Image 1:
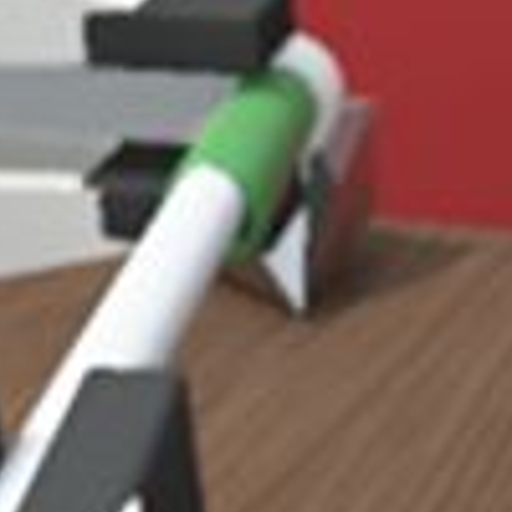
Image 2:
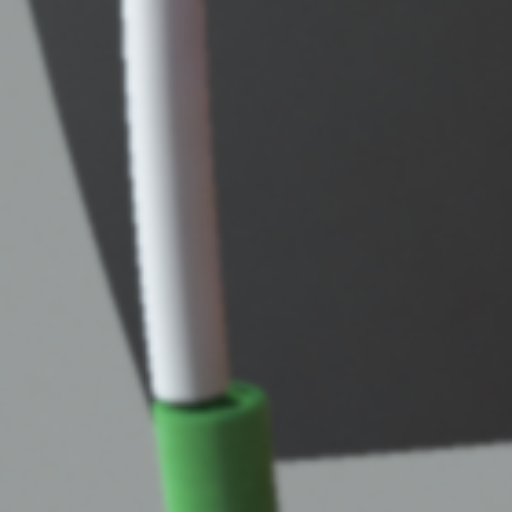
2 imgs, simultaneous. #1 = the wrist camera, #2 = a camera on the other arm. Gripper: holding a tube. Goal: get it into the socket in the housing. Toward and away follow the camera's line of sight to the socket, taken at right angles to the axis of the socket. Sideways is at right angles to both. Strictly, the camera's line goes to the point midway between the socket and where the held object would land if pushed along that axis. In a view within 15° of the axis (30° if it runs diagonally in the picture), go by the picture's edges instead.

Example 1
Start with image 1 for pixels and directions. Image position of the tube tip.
(209, 204)

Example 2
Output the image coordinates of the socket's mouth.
(213, 216)

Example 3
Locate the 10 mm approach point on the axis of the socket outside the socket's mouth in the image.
(185, 264)

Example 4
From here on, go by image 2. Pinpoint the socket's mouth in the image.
(210, 398)

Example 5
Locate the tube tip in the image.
(192, 388)

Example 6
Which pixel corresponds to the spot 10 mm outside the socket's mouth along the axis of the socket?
(198, 277)

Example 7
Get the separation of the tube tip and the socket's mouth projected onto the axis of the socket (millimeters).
0.8 mm

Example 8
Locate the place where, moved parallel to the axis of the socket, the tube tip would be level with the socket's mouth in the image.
(193, 398)

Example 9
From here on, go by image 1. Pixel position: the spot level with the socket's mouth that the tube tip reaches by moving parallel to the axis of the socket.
(212, 200)

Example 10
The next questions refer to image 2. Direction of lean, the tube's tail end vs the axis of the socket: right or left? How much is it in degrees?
0°

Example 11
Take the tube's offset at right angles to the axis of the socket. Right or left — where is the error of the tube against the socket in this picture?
Left

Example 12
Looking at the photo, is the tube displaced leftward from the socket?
Yes
